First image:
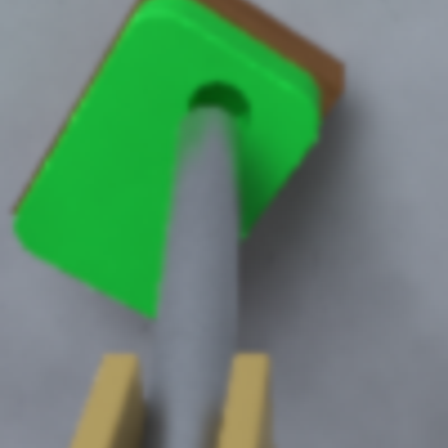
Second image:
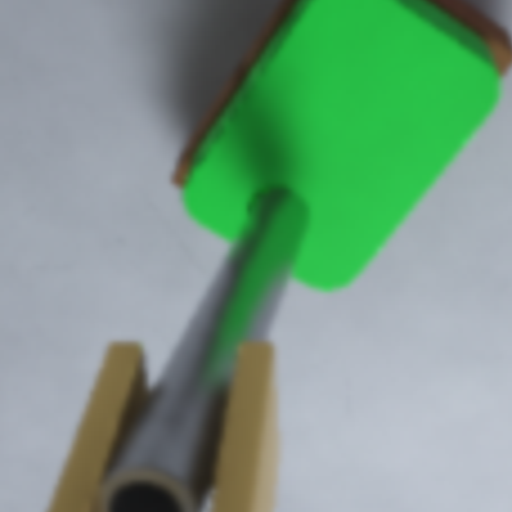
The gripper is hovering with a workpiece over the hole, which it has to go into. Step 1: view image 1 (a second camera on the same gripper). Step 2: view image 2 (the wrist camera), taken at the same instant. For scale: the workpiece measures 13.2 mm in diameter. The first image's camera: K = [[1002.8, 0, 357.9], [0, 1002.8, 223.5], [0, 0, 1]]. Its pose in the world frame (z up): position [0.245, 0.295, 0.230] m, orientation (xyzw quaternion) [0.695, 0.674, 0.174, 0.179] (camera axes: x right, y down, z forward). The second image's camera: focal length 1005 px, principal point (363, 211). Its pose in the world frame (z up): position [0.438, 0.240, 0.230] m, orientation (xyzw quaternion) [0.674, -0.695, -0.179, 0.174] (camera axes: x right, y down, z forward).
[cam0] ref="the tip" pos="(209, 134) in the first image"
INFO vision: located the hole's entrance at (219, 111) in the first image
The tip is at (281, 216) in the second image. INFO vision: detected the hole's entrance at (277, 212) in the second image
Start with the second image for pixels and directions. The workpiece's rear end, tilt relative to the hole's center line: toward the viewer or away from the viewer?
toward

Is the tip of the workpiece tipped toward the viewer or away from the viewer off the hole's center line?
away

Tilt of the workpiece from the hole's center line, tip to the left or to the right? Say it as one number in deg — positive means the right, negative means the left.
+6.0

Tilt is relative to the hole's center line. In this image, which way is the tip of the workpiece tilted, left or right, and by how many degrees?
Right, 6.0 degrees

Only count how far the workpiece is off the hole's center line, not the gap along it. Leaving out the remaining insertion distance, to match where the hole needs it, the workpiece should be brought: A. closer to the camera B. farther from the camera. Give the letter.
B

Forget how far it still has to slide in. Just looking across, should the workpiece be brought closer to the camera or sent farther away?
farther away

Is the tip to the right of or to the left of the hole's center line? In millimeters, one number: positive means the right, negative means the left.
+1.0
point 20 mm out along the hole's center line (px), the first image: (206, 151)
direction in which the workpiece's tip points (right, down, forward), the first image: [-0.08, -0.62, 0.78]
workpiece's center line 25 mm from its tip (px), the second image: (261, 259)
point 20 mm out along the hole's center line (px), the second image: (270, 258)
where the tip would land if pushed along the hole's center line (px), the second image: (283, 202)
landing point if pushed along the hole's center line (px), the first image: (213, 122)
